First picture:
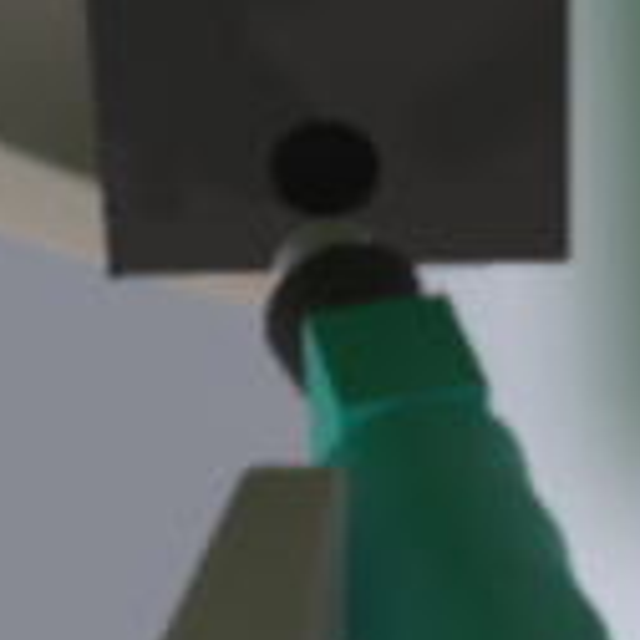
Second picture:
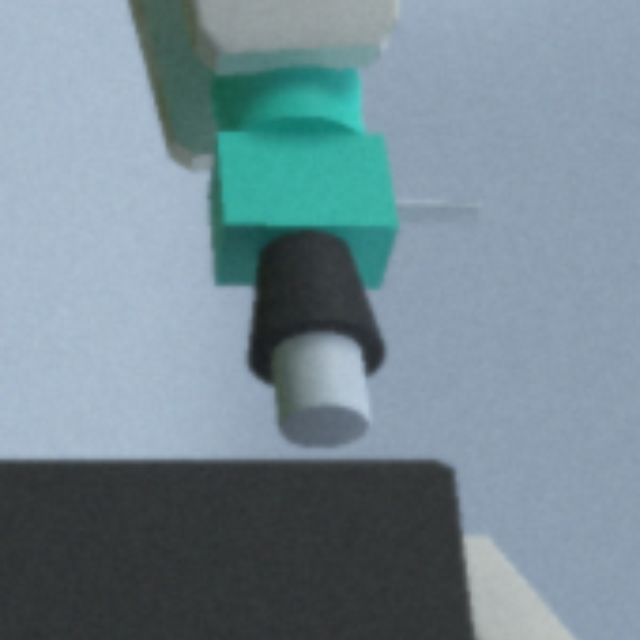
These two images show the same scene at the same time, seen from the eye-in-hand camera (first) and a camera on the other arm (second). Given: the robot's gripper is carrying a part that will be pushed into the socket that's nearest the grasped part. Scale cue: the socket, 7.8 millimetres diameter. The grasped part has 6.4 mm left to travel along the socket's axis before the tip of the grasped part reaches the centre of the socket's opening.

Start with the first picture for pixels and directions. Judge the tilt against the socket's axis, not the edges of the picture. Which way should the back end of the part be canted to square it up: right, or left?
It should be canted left.
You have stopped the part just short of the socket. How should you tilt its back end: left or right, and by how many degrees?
Left, 13.5°
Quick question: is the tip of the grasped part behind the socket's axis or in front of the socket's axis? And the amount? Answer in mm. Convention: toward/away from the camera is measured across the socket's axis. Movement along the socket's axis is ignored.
3.3 mm behind
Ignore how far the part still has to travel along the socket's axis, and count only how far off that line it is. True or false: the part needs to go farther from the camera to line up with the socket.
False
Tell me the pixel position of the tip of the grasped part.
(325, 261)
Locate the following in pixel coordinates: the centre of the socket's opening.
(325, 169)
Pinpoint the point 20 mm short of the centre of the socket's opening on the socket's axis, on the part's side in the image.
(317, 337)
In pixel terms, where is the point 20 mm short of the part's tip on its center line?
(397, 444)
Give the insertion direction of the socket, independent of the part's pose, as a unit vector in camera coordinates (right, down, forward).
[-0.03, -0.35, 0.93]
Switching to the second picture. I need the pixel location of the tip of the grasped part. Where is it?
(324, 427)
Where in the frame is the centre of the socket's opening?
(287, 513)
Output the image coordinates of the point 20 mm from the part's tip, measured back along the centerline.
(299, 211)
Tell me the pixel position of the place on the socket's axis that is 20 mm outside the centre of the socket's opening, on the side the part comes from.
(267, 257)
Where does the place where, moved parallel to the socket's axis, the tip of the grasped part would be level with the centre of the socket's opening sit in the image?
(331, 513)
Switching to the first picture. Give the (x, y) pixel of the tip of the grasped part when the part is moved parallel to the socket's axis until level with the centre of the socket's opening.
(327, 211)
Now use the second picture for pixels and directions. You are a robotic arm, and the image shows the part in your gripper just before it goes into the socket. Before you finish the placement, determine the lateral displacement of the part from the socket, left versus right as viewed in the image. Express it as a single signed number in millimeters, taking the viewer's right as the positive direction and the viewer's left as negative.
+3.2 mm
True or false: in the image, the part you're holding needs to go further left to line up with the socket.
True
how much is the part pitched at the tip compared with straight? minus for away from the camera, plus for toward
+13.4°
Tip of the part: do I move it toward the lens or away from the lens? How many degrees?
Away from the lens, 13.4°
